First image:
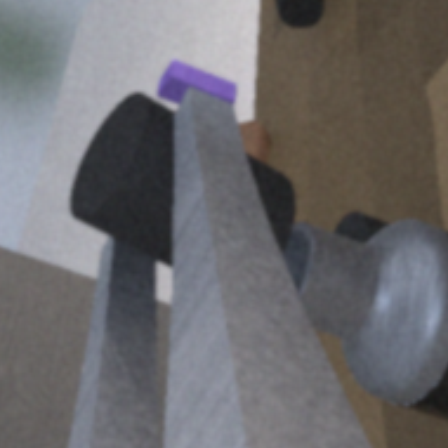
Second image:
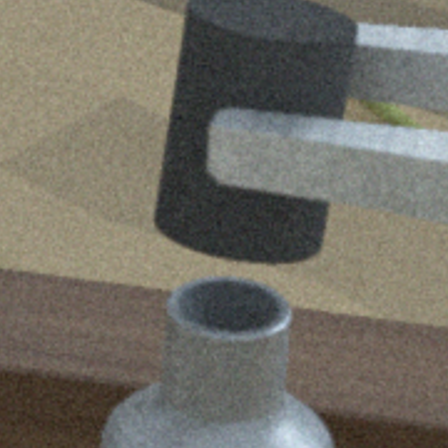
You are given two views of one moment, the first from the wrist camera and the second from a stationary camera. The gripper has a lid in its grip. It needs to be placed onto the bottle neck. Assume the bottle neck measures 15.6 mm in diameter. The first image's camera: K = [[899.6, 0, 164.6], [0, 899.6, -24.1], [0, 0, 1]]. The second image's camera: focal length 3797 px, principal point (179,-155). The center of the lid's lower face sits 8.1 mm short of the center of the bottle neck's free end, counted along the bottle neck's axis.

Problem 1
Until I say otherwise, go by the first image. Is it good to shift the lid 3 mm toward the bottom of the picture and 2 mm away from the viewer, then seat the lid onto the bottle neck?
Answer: Not yet. Tilt the lid's rear end 7° toward the bottom of the picture and 8° away from the viewer, pivoting on its leading end. Then make that move, and push it straight on.
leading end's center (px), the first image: (254,233)
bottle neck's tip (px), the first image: (288,267)
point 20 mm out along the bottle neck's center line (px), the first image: (178,228)
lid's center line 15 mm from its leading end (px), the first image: (179,193)
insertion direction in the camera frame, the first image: [0.91, 0.37, 0.19]
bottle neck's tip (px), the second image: (229,305)
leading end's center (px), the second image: (237,234)
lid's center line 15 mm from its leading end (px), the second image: (256,120)
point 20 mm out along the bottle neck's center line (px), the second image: (240,163)
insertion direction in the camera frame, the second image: [-0.06, 0.92, 0.39]
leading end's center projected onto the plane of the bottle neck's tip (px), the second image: (233,291)
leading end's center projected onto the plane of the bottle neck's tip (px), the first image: (298,249)
